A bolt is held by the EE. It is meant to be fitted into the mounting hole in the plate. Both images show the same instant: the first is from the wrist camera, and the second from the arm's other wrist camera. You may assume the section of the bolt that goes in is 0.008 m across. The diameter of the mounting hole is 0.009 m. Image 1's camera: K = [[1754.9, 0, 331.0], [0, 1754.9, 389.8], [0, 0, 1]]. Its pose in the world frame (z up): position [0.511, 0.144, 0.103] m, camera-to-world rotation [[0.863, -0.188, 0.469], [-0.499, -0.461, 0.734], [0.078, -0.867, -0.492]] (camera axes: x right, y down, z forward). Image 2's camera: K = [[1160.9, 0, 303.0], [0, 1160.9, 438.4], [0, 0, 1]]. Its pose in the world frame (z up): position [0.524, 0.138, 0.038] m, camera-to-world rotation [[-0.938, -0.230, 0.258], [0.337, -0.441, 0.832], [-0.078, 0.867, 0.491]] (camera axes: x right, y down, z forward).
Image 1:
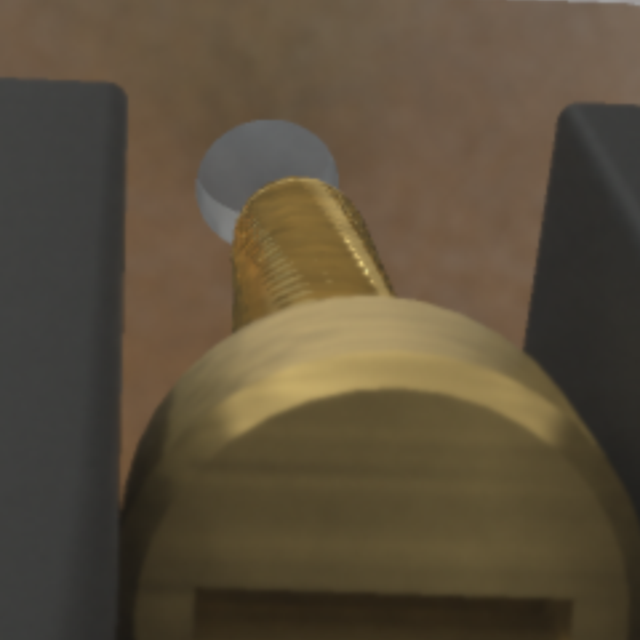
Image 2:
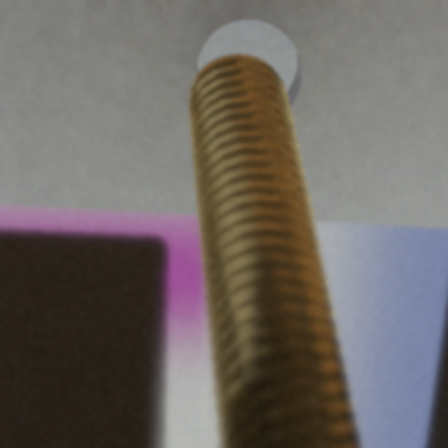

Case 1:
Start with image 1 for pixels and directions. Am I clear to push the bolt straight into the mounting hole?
No. Tilt the bolt's back end 15° away from the camera, pivoting on its tip. Shift the bolt 1.2 mm left. Then slide it straight in.
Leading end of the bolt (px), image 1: (298, 241)
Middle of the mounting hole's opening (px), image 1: (267, 187)
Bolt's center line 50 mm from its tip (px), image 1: (364, 541)
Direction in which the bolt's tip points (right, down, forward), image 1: [-0.06, -0.27, 0.96]
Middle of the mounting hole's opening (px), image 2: (249, 74)
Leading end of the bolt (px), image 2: (237, 97)
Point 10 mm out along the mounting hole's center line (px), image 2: (252, 103)
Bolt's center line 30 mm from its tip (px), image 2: (273, 338)
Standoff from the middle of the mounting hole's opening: 8.1 mm
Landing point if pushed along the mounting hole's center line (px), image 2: (235, 74)
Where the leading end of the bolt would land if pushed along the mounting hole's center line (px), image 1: (286, 186)
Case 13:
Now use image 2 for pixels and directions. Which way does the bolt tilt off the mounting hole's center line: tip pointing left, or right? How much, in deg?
Left, 3°
